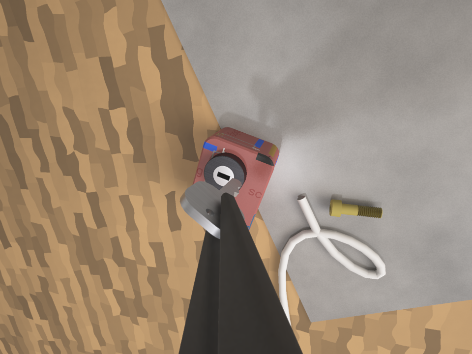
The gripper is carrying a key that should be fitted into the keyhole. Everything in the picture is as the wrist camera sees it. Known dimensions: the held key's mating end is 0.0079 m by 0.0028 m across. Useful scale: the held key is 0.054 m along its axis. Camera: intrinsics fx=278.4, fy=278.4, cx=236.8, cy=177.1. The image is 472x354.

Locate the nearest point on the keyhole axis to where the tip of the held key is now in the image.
[212, 189]
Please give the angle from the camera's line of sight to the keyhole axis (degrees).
26
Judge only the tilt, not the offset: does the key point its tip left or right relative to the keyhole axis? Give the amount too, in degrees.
0°
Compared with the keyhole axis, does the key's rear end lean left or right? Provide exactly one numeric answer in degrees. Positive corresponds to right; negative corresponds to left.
0
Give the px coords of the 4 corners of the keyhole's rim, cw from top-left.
[218, 171], [230, 176], [228, 180], [216, 176]
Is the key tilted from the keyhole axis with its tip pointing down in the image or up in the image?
Down
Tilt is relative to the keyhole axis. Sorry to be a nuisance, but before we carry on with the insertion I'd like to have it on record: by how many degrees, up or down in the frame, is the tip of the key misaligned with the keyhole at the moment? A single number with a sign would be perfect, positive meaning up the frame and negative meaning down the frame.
-6°
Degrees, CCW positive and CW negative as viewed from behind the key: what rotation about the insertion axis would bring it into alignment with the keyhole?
18°
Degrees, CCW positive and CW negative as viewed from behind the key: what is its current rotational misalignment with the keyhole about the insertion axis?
-18°
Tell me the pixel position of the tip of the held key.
[238, 182]
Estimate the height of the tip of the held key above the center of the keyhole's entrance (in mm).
22.1
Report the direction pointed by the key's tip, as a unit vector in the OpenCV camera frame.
[0.24, -0.24, 0.94]
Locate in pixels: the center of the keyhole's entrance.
[223, 176]
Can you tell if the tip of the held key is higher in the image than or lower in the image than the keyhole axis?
Higher
